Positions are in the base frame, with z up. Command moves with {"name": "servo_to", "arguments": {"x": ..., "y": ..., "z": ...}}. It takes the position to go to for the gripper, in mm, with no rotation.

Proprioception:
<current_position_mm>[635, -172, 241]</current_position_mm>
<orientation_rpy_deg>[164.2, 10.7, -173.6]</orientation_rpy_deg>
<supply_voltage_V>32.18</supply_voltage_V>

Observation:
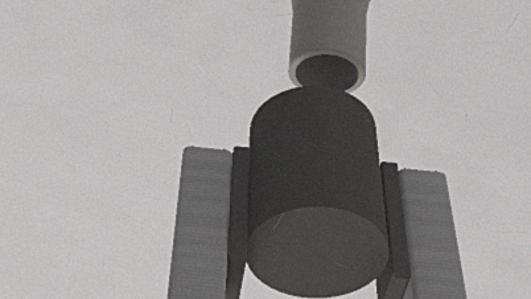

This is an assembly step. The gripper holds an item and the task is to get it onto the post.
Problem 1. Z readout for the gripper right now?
241 mm
